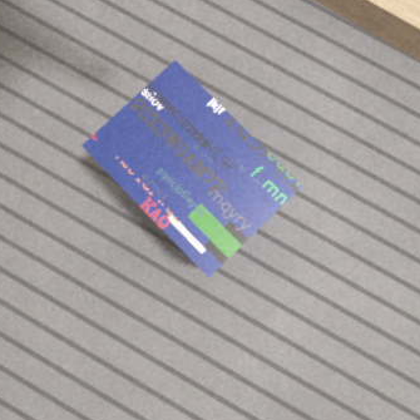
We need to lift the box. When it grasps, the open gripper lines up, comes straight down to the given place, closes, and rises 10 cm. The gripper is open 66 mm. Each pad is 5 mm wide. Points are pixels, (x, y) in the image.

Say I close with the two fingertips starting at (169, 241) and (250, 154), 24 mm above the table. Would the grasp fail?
No.
